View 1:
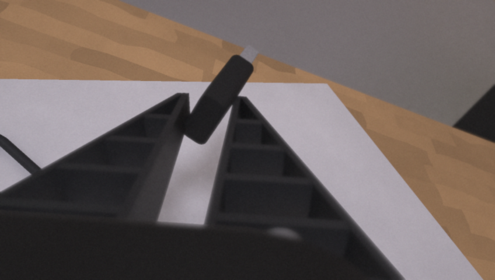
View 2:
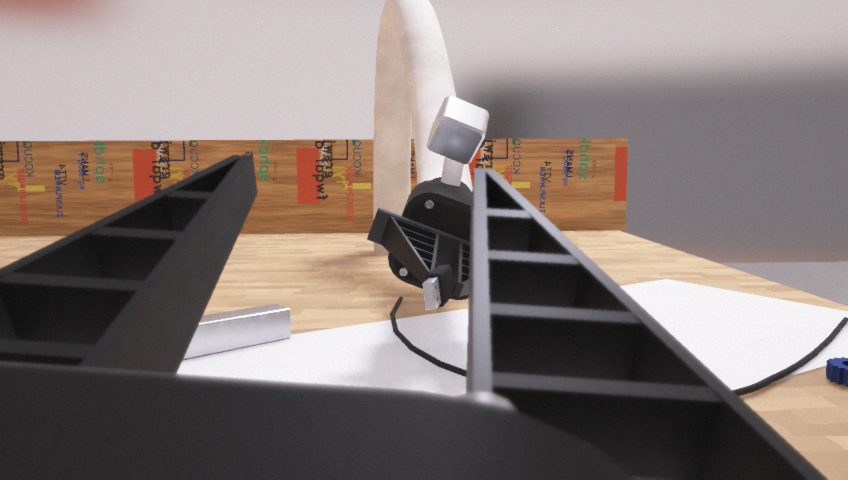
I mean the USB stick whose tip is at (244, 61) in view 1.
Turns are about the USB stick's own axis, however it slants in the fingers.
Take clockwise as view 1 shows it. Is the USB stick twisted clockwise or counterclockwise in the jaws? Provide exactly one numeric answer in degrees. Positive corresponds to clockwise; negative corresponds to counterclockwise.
29
